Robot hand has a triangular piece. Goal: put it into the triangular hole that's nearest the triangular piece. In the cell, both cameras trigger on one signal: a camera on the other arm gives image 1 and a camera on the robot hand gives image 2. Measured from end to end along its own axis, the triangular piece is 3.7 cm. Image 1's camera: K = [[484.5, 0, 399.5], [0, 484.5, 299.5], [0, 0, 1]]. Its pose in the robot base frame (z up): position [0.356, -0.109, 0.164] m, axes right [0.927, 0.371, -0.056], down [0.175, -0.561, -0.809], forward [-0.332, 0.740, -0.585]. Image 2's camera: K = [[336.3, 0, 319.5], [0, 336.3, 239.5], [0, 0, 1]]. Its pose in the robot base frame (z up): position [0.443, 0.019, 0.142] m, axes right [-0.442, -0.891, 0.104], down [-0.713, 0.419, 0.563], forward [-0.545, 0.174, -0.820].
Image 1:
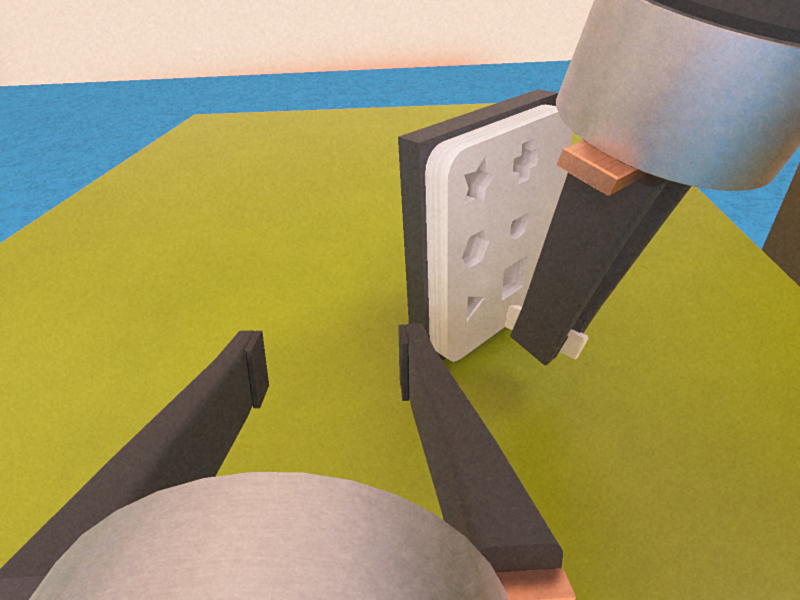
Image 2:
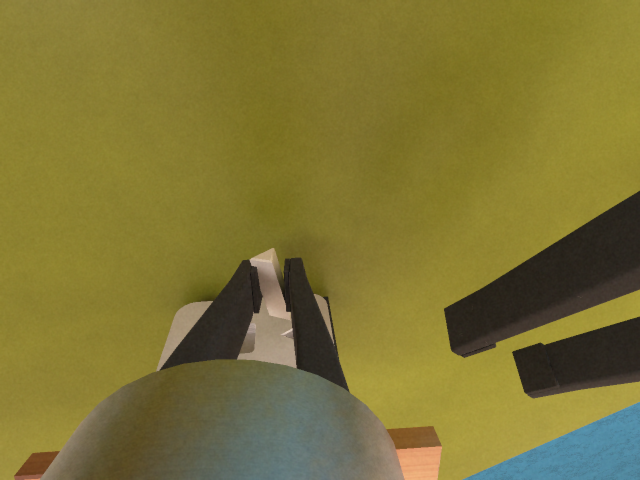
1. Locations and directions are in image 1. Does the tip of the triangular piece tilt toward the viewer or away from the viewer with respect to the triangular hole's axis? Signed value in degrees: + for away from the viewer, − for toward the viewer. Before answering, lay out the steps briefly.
If it were straight, the triangular piece would be seen about 63° from end-on
It's seen about 74° from end-on
Its tail end leans 74 - 63 = 11° away from the viewer, so its tip points toward the viewer
Answer: -11

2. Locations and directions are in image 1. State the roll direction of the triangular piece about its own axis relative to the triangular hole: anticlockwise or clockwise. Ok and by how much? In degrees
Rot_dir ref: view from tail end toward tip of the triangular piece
clockwise, 2°

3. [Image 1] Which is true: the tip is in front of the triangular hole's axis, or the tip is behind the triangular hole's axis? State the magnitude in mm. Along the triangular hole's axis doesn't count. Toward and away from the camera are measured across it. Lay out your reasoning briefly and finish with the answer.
Image 1: tip at [509, 312], triangular hole at [473, 304]
Image 2: tip at [284, 313], triangular hole at [297, 333]
Let g be the gap along the axis, d the offset away from image 1's camera, and s the offset downward in image 1
s ≈ -5.2 mm
In image 1 it looks 17.0 mm out along the axis: 0.86 g + 0.51 d + 0.01 s = 17.0
In image 2 it looks -6.2 mm across the axis (right is positive): -0.73 d + 0.69 s = -6.2
Solving: g = 17.7 mm, d = 3.6 mm
Answer: behind, 3.6 mm
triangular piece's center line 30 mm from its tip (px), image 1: [568, 338]
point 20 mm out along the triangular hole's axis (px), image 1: [505, 322]
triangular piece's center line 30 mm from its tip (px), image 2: [268, 267]
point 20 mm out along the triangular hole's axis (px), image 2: [295, 307]
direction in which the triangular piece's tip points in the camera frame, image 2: [0.19, 0.85, 0.50]
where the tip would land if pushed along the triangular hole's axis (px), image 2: [286, 336]
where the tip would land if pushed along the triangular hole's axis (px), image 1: [481, 297]
